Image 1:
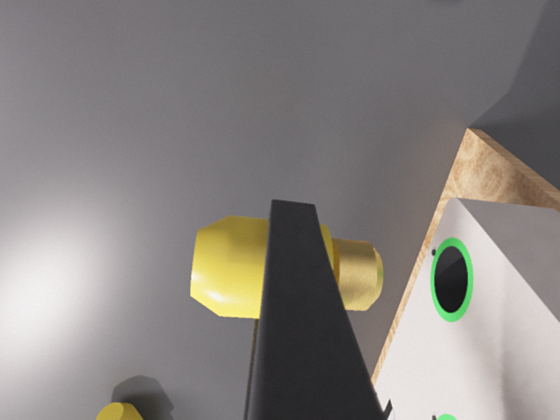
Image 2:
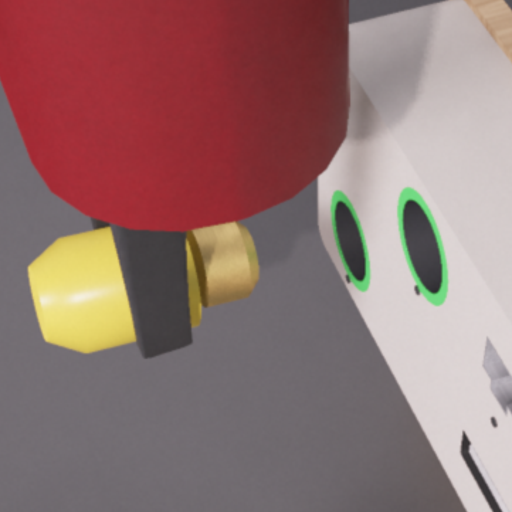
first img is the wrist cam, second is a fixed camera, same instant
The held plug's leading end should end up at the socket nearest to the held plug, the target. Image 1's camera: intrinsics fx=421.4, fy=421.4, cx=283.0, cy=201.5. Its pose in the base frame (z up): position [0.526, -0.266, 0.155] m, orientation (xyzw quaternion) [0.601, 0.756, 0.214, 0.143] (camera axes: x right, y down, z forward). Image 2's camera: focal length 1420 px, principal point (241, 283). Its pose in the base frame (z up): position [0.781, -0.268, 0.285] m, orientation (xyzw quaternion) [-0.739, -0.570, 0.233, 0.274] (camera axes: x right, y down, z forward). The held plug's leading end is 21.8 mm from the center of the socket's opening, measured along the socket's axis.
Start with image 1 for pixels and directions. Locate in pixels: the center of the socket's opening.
(449, 279)
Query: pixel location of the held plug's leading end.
(373, 276)
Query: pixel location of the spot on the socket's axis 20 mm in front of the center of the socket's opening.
(376, 272)
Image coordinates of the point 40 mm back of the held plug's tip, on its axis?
(212, 263)
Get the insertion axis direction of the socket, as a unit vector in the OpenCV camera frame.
[0.99, 0.11, 0.11]
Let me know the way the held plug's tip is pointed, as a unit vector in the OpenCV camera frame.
[0.98, 0.10, 0.15]
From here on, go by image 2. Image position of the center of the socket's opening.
(350, 241)
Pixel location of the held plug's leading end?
(249, 254)
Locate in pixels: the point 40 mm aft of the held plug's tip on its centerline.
(58, 299)
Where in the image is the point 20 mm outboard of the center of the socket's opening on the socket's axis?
(260, 266)
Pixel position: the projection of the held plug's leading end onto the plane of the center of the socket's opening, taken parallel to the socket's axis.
(348, 227)
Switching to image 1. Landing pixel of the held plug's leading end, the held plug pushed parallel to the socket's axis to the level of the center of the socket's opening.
(456, 283)
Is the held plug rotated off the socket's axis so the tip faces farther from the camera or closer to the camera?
farther
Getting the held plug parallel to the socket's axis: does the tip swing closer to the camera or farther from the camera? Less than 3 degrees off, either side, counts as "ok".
ok
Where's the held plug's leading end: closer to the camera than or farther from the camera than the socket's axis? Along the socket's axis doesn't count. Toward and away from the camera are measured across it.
closer
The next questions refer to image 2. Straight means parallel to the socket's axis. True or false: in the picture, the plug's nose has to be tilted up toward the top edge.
True
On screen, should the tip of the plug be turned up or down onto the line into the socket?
up
